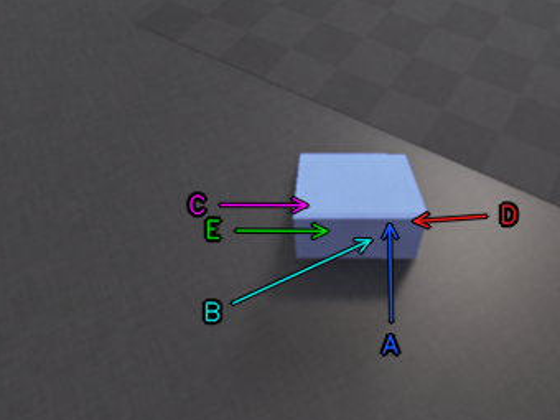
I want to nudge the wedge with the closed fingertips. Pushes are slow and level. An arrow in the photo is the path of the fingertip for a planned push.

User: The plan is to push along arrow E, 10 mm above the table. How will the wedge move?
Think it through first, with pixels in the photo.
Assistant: The push goes from [236, 230] to [326, 231].
In the photo, it goes mostly right.
The center of mass is at [355, 204].
The push's line passes below the center of mass.
Pushing right, below the center of mass, turns it counterclockwise.
Answer: It slides, and turns counterclockwise by about 20° (seen from above).
